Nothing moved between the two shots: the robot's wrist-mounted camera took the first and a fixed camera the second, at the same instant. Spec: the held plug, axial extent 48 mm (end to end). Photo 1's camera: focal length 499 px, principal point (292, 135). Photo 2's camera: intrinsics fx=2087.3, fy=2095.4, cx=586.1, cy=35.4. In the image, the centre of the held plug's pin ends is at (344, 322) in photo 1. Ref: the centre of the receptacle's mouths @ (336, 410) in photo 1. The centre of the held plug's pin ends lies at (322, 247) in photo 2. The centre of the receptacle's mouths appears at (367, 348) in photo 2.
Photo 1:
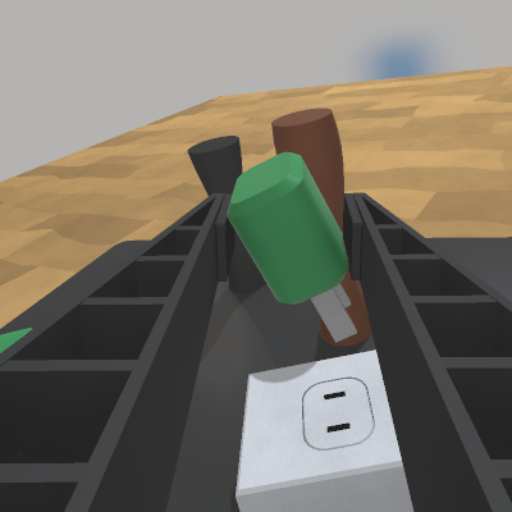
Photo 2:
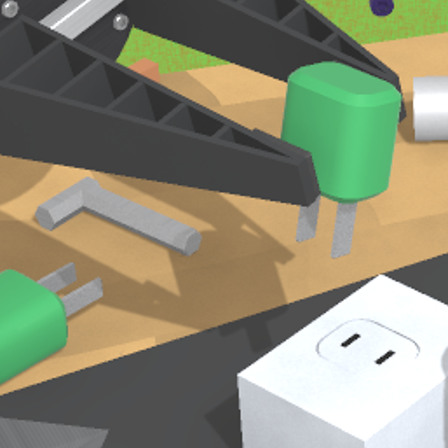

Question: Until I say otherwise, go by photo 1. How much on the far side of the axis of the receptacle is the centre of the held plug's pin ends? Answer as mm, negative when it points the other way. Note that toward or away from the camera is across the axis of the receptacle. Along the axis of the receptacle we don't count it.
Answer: -8
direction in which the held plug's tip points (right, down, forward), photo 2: [-0.16, 0.95, 0.27]

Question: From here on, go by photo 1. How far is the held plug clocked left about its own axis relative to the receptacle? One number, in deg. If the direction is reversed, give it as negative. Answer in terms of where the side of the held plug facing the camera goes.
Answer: 0

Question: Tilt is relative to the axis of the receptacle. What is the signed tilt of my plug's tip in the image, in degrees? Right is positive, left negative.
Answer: 15°

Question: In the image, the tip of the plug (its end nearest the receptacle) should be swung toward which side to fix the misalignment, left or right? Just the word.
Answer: left
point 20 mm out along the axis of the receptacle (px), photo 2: (365, 289)

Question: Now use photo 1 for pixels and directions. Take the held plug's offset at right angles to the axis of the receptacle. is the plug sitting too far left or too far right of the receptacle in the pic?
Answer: too far right

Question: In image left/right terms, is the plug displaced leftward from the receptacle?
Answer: No
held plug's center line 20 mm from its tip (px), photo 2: (332, 178)
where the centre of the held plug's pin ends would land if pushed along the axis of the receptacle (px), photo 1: (366, 425)
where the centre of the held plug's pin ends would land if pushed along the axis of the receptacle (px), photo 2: (328, 353)
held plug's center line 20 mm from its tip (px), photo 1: (311, 264)

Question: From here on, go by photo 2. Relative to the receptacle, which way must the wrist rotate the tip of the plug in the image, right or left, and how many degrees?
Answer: Right, 10 degrees

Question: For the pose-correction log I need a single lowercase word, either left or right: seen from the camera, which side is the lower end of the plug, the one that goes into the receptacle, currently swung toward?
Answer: left

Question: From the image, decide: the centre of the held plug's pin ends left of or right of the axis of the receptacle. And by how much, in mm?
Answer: 11 mm left

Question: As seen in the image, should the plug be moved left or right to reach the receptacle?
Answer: Right
